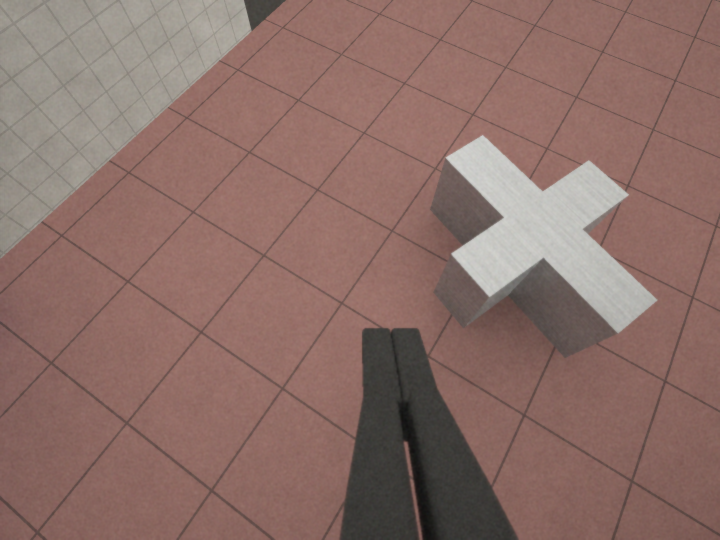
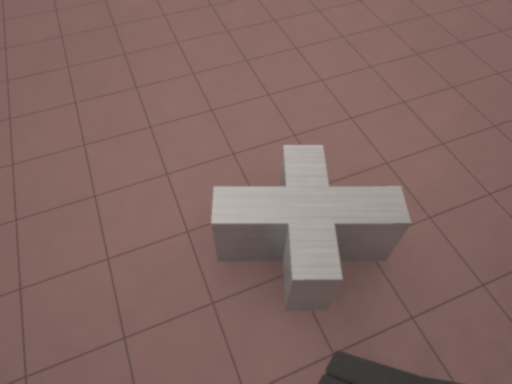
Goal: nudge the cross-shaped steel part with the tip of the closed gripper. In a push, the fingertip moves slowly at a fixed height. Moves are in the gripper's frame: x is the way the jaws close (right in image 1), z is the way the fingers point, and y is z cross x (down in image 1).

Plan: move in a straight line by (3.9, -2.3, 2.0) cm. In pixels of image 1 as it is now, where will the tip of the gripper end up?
(504, 255)

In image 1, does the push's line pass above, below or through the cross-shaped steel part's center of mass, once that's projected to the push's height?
Through it

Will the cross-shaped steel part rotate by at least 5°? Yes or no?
No
